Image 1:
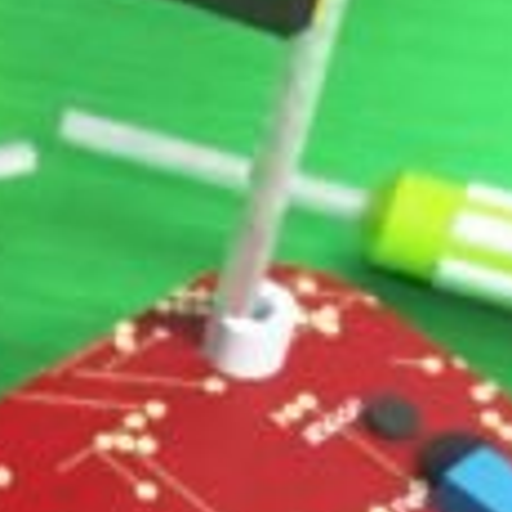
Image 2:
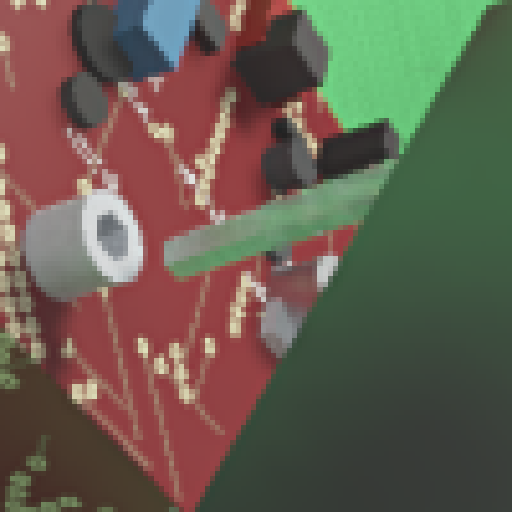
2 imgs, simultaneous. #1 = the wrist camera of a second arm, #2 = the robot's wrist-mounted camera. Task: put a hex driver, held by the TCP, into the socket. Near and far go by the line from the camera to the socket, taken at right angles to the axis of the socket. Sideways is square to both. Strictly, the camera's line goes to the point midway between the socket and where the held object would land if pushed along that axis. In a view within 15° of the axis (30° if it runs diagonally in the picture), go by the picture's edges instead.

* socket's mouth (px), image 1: (255, 307)
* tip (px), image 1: (233, 308)
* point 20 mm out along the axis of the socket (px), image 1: (306, 139)
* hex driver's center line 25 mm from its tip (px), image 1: (298, 76)
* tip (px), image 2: (174, 259)
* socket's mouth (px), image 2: (113, 236)
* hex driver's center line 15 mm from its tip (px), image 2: (327, 207)
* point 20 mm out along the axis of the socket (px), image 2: (330, 166)
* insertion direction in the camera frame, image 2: [-0.93, 0.29, 0.25]
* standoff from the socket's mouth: 2.8 mm
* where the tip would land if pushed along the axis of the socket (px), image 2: (145, 268)
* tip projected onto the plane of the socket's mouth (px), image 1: (227, 330)

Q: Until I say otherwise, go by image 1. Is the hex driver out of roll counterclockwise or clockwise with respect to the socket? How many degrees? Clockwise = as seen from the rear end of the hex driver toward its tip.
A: Unclear from this view: probably between 34° clockwise and 5° counterclockwise. A closer look or another angle would help.

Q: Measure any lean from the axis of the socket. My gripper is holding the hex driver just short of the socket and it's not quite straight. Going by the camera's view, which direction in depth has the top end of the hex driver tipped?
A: Away from the camera

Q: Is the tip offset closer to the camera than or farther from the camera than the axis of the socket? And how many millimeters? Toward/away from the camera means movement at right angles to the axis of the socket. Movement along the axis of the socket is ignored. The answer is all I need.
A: closer, 4.1 mm

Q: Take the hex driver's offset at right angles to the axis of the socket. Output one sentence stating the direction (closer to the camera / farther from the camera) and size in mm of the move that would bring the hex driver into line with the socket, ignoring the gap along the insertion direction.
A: Move it 4.1 mm farther from the camera.

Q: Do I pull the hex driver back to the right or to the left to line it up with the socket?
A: right

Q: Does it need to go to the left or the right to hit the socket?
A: right

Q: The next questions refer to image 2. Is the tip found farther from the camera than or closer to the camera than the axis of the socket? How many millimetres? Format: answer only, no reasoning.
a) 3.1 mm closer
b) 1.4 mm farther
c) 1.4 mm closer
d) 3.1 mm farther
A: d

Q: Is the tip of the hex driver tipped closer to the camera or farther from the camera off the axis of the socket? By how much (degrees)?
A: farther, 4°

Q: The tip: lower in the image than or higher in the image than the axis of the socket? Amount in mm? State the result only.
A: lower, 3.3 mm
